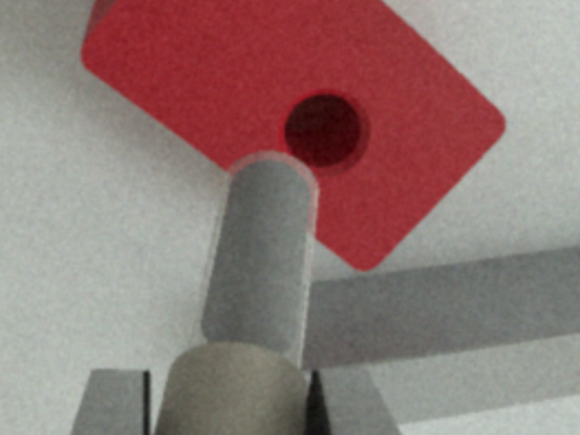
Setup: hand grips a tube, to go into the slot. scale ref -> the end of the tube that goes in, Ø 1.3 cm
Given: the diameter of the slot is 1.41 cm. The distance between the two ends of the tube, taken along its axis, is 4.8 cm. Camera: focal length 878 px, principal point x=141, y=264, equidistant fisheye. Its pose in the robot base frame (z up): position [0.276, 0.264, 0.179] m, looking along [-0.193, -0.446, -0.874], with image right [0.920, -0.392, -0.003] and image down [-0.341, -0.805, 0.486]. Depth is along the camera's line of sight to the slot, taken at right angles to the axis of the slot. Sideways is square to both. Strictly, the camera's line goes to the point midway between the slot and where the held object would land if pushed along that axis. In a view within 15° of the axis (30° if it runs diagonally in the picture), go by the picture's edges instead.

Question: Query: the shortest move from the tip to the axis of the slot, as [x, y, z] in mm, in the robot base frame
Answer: [11.2, -10.3, 0.0]
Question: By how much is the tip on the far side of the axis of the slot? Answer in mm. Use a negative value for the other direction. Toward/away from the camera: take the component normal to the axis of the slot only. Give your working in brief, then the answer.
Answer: Tip at x=271, y=185, slot at x=324, y=134
Gap along the axis ≈ 34.2 mm
Pushed straight in, it lands at x=245, y=105
Its miss has a component of 57.9 px nearer to the camera
Scale that way ≈ 5.35 px/mm
Offset = 57.9 / 5.35 = 10.8 mm
Answer: -10.8
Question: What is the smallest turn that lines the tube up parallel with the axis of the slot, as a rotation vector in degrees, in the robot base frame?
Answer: [-10, 17, 0]
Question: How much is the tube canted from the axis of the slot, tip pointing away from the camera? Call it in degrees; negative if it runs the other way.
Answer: -9
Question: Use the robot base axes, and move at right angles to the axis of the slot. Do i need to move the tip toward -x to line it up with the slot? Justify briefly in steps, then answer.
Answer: Move to the right ≈ 10.7 mm, along [1.00, 0.05, 0.00]
Move further from the camera ≈ 10.8 mm, along [0.05, -1.00, 0.00]
x: 10.7 × 1.0 + 10.8 × 0.05 = 11.2 mm
Answer: no
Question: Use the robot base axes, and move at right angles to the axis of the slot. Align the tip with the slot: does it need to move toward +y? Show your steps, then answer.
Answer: Move to the right ≈ 10.7 mm, along [1.00, 0.05, 0.00]
Move further from the camera ≈ 10.8 mm, along [0.05, -1.00, 0.00]
y: 10.7 × 0.05 + 10.8 × -1.0 = -10.3 mm
Answer: no
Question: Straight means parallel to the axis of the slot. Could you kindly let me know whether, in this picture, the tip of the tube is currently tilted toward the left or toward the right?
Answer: The tip is tilted toward the right.
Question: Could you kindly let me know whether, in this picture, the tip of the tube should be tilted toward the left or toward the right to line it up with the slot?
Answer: The tip should be tilted toward the left.
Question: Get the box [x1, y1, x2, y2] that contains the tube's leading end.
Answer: [229, 151, 313, 217]
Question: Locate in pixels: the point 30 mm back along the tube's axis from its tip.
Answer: x=244, y=353
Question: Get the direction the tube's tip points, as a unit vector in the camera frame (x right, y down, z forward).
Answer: [0.21, -0.70, 0.69]
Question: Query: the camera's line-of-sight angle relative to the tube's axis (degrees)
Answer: 40°
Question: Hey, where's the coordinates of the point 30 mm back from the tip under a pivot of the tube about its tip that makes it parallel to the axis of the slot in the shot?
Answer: x=306, y=299
